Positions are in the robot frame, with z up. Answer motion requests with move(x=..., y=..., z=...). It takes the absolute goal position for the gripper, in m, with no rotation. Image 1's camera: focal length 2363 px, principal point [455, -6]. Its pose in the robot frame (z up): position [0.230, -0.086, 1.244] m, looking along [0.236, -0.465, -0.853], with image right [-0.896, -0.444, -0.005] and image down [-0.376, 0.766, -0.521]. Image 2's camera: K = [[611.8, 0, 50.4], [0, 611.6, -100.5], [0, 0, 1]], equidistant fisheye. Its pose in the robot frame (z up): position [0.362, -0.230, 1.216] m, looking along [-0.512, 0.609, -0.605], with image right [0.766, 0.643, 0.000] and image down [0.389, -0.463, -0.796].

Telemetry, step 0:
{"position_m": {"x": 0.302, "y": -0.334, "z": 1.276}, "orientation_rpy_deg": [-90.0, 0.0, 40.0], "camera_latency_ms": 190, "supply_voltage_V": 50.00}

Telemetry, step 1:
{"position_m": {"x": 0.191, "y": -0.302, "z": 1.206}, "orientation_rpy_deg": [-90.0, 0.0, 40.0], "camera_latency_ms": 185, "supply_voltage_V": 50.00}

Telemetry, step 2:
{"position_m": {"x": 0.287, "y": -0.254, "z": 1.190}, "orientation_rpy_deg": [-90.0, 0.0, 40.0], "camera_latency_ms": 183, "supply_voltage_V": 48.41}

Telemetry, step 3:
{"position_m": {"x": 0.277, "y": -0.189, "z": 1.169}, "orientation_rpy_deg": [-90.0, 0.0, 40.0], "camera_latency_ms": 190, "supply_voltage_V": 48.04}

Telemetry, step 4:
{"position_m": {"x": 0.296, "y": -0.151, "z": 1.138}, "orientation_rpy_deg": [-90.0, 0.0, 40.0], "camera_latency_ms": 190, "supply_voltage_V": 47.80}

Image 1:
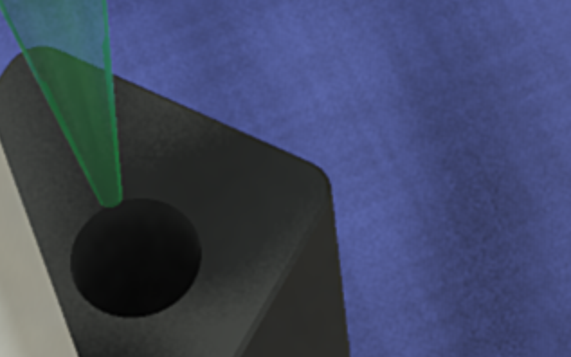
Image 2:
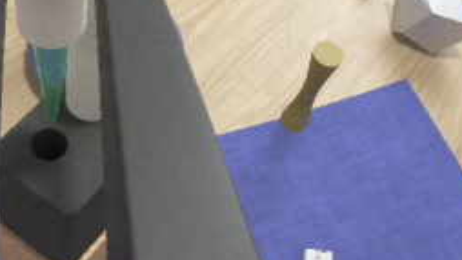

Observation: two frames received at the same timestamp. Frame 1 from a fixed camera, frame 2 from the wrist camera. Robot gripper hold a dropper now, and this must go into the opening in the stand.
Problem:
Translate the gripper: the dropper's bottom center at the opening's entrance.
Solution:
move(x=0.295, y=-0.151, z=1.125)
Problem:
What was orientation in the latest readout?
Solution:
[-90.0, 0.0, 40.0]
